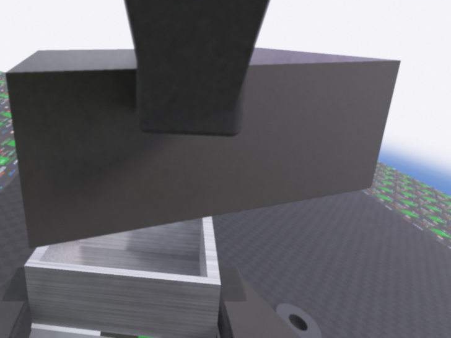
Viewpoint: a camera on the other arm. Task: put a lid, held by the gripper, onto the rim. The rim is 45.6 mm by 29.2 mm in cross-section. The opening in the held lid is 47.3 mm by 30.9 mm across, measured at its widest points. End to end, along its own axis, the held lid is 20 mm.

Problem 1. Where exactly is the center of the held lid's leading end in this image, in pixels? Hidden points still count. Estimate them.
(183, 162)
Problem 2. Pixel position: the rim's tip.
(130, 233)
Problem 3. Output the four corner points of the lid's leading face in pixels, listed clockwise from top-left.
(47, 143), (248, 125), (370, 189), (29, 250)
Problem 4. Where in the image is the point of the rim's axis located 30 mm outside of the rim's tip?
(129, 130)
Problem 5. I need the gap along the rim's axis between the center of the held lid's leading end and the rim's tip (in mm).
29.6 mm
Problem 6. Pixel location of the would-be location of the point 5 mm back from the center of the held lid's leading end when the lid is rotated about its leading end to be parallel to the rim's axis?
(183, 137)
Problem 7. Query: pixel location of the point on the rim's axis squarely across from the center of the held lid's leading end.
(129, 131)
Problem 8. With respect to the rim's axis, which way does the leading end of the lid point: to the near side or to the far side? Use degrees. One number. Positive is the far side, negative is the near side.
0.9
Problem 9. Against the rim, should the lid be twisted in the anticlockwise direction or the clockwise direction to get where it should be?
clockwise
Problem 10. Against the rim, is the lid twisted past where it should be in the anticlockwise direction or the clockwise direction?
anticlockwise
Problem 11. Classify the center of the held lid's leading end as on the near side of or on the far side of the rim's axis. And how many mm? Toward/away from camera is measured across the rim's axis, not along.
near side, 18.4 mm
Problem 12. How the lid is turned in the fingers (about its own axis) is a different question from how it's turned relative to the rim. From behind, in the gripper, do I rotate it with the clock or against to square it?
with
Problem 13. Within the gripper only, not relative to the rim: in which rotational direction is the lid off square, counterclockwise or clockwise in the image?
Counterclockwise
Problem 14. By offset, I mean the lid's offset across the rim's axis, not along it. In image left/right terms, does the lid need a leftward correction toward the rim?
Yes
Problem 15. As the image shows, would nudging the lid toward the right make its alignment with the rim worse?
Yes
